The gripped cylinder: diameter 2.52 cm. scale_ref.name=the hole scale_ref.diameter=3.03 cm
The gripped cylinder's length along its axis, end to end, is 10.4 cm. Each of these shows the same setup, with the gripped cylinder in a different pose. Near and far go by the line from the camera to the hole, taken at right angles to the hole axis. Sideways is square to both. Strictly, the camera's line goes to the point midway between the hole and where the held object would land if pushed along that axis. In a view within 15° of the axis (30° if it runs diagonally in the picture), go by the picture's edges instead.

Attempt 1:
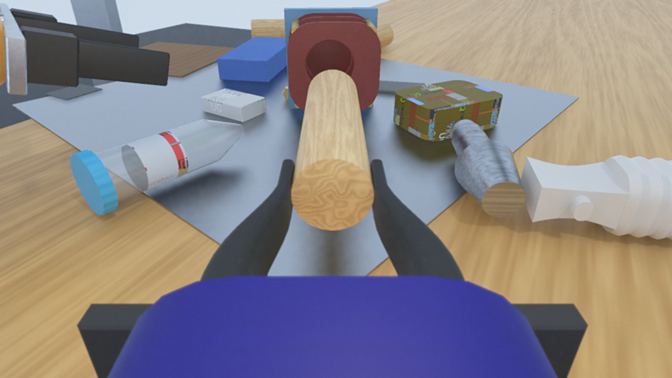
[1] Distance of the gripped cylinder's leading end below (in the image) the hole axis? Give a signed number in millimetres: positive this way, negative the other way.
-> 0.0

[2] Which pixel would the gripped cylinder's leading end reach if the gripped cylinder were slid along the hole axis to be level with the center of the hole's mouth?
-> (327, 65)

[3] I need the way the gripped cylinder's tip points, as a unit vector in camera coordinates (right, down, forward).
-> [0.00, -0.49, 0.87]

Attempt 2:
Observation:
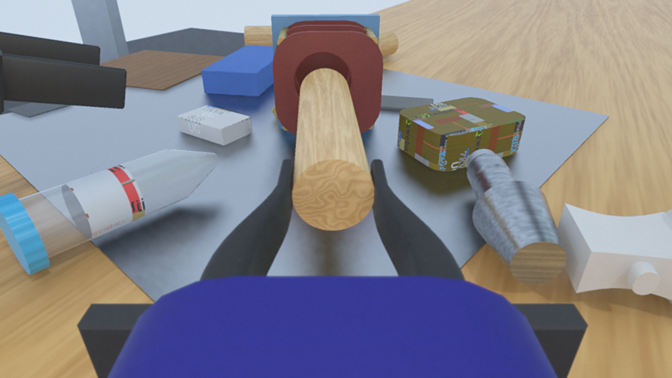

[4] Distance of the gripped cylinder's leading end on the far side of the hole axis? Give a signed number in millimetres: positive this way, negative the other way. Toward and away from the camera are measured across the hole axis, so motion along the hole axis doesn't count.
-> +2.1

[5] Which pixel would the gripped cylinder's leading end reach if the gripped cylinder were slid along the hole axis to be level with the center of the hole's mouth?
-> (324, 86)

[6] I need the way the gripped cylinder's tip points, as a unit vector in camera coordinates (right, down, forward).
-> [-0.04, -0.49, 0.87]

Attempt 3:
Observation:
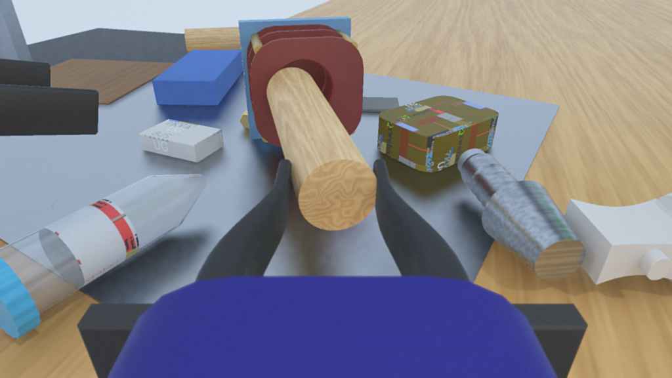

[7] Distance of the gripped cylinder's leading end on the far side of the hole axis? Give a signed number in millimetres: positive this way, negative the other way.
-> -2.7

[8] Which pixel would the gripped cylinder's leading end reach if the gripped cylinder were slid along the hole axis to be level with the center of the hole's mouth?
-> (291, 90)

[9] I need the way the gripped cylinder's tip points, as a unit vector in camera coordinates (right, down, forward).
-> [-0.22, -0.49, 0.84]

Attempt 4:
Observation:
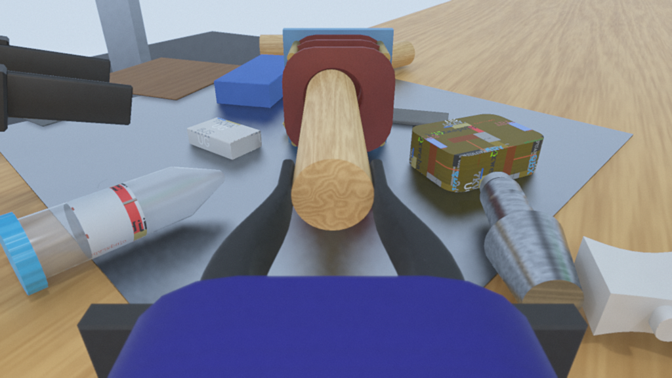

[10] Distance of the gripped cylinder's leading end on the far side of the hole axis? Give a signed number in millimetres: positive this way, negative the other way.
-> -3.0

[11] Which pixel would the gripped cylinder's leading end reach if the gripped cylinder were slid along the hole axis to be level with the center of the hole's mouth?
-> (331, 92)

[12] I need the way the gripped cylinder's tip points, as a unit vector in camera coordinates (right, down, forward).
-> [-0.01, -0.49, 0.87]

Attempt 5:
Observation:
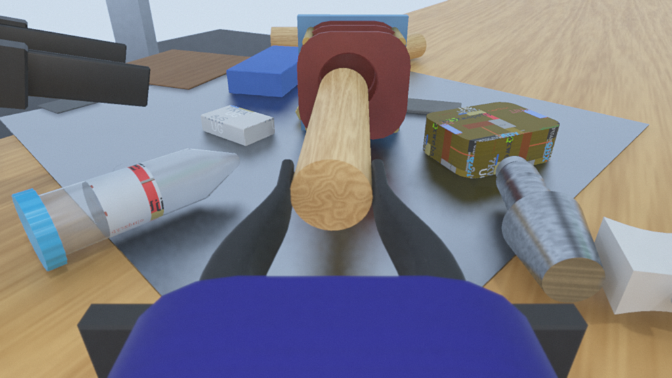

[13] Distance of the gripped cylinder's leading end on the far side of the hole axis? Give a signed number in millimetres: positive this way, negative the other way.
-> +2.8

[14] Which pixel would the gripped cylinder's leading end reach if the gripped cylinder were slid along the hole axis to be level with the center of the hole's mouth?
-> (343, 89)

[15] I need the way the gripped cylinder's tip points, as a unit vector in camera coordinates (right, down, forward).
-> [0.06, -0.50, 0.87]

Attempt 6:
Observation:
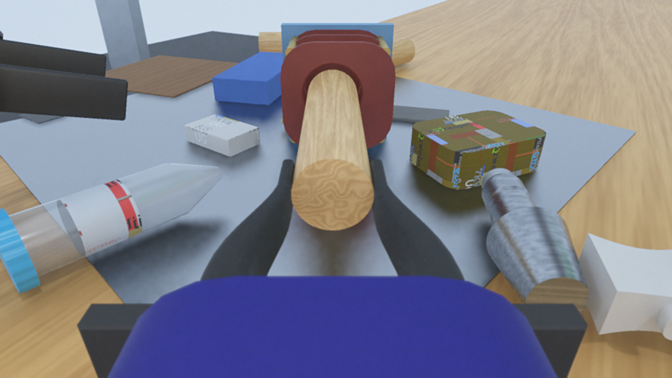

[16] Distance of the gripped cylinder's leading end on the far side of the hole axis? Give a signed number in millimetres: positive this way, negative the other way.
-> 0.0

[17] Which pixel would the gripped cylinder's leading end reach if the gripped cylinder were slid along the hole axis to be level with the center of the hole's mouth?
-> (332, 94)

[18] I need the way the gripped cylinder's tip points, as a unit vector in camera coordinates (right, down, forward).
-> [0.00, -0.49, 0.87]

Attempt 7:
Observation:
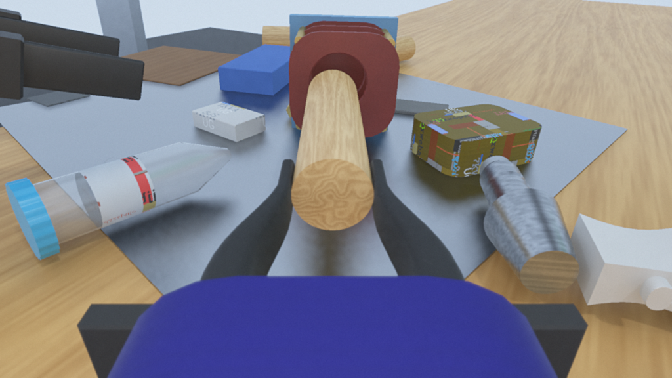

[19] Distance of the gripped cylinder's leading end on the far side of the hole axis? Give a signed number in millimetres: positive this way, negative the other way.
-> +2.7

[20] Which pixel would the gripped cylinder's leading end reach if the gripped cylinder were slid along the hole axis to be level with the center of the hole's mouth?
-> (332, 87)

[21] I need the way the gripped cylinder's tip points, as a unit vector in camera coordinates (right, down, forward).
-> [0.00, -0.49, 0.87]

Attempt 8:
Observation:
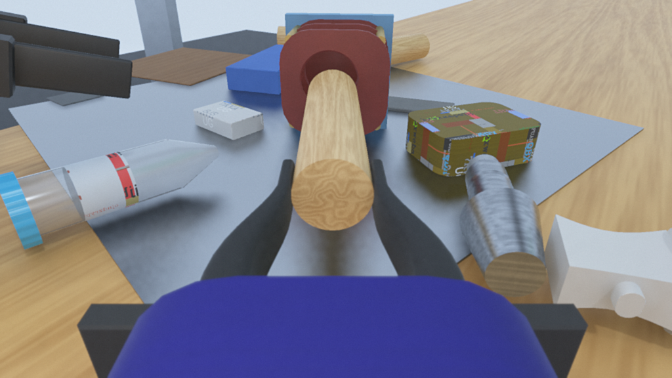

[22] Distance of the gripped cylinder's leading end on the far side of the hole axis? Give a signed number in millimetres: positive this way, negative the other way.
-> +3.0

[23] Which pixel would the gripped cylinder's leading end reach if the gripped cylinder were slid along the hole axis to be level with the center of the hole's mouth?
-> (334, 87)

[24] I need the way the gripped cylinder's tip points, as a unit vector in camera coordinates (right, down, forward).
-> [0.00, -0.49, 0.87]
